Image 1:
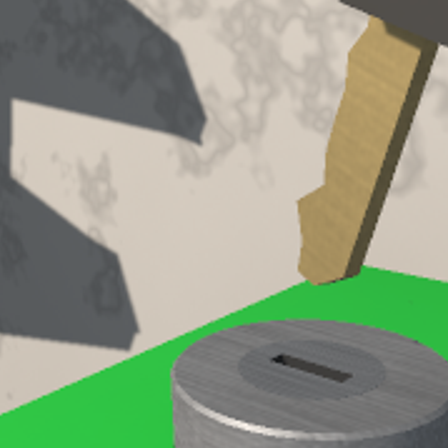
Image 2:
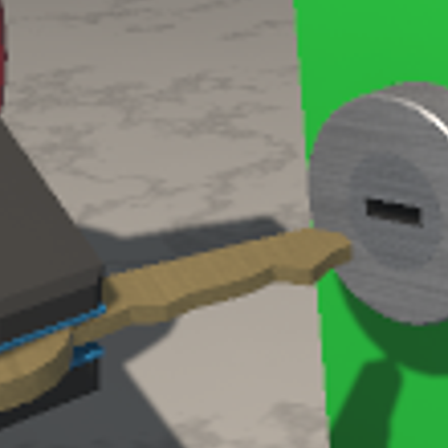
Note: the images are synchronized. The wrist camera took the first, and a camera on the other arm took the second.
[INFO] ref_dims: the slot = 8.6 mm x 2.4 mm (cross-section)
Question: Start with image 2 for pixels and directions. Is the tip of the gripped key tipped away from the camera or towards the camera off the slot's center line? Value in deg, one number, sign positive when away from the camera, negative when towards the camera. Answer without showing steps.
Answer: -21
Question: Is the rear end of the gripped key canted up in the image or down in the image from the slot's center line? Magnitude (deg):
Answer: 9° up
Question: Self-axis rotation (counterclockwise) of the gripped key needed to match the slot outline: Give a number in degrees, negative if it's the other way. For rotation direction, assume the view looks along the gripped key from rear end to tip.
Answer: +13
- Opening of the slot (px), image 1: (310, 367)
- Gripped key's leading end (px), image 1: (313, 277)
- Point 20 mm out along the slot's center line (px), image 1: (298, 166)
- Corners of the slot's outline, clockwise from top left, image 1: (268, 360), (282, 353), (355, 375), (341, 383)
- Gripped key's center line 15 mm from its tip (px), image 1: (358, 144)
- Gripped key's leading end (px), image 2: (347, 247)
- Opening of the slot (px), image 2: (393, 212)
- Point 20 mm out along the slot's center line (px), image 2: (273, 263)
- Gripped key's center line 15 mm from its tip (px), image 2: (223, 278)
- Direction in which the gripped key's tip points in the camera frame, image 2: [0.87, -0.20, 0.44]
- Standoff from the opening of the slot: 8.5 mm
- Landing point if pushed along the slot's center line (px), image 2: (395, 225)
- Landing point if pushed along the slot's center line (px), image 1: (318, 362)
